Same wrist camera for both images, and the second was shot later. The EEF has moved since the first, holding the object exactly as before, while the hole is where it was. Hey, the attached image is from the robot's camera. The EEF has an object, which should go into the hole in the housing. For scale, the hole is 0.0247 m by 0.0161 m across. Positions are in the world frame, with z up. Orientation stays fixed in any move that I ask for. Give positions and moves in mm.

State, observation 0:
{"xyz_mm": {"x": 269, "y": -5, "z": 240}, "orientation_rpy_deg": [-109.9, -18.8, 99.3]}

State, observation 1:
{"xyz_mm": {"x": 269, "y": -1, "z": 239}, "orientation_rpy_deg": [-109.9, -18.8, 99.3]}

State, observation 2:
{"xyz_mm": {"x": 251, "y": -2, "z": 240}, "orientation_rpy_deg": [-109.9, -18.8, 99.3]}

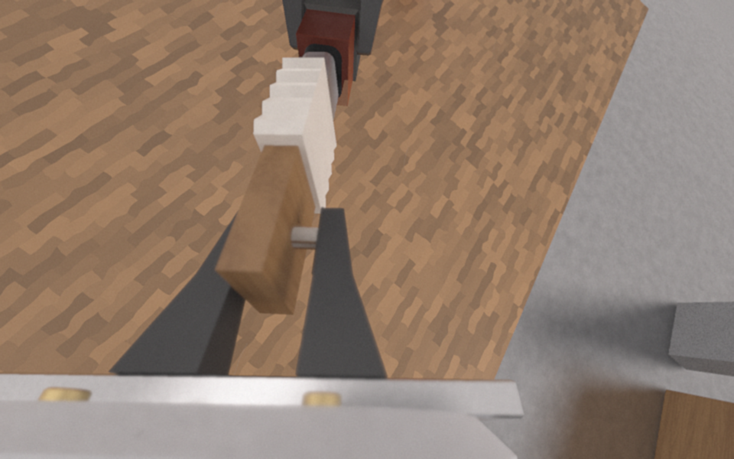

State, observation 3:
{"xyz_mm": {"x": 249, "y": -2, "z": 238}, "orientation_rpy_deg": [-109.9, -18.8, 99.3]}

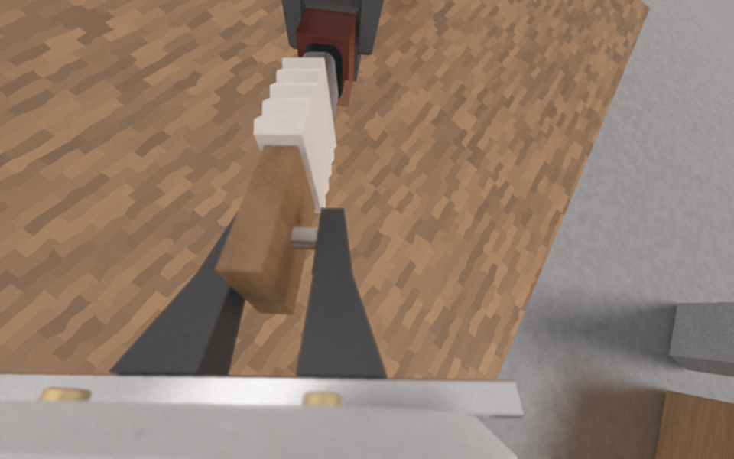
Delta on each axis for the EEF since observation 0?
{"x": -20, "y": 3, "z": -2}

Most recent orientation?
[-109.9, -18.8, 99.3]
